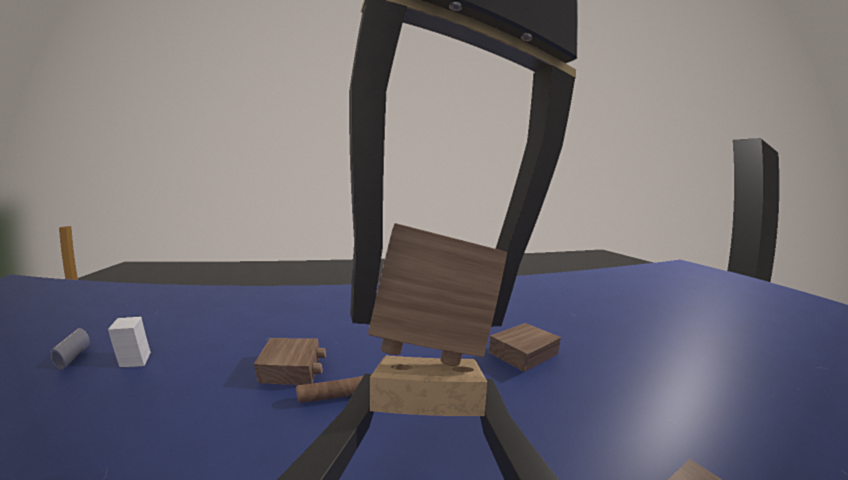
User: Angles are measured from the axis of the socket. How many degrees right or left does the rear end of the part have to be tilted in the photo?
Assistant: 11° left.
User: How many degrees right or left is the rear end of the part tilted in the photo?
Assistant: 11° right.
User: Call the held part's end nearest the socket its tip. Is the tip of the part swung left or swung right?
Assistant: It's swung left.
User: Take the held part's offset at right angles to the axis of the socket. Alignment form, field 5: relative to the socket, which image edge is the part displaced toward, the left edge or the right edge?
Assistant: Left edge
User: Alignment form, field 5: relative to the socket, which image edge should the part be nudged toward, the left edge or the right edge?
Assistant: Right edge
